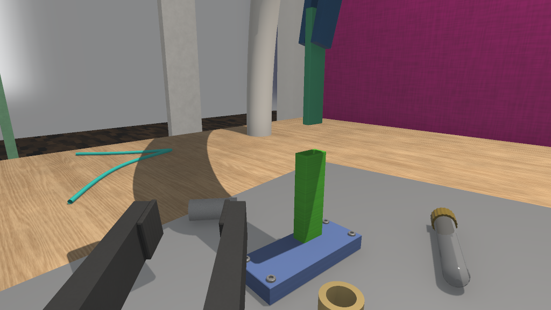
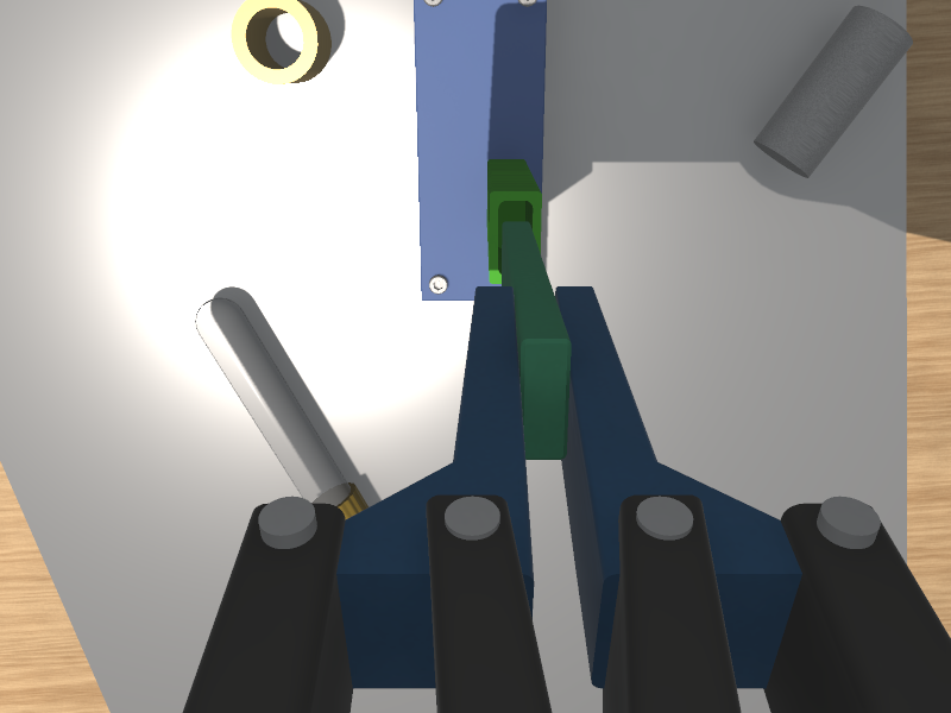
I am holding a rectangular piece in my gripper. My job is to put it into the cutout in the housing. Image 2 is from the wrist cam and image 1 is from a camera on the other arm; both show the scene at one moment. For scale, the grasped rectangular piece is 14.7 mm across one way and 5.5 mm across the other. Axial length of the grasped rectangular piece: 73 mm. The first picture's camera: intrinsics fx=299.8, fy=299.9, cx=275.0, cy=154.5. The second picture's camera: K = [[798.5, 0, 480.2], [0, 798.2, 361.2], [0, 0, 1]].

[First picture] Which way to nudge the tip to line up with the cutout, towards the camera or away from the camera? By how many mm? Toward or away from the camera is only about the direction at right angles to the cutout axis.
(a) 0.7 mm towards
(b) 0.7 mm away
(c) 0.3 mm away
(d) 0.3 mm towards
b

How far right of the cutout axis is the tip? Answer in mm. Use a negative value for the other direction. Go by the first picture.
0.4
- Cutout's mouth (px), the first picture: [310, 152]
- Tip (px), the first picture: [312, 123]
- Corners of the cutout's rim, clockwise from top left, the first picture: [298, 153], [314, 149], [322, 151], [306, 155]
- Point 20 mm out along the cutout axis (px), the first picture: [312, 124]
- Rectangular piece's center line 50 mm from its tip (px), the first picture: [315, 47]
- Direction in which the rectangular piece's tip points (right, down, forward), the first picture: [0.00, 0.97, 0.26]
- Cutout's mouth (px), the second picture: [515, 238]
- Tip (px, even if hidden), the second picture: [515, 258]
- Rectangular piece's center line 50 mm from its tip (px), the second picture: [531, 338]
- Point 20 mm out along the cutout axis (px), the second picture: [519, 258]
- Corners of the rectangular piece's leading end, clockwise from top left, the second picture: [504, 223], [528, 223], [526, 292], [503, 292]
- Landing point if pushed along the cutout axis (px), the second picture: [511, 237]
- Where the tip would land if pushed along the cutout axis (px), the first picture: [311, 152]

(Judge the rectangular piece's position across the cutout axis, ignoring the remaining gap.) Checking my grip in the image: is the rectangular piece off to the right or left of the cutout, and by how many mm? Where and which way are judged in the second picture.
Left, 0.7 mm

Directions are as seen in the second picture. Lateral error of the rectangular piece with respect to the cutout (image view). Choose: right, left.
Left
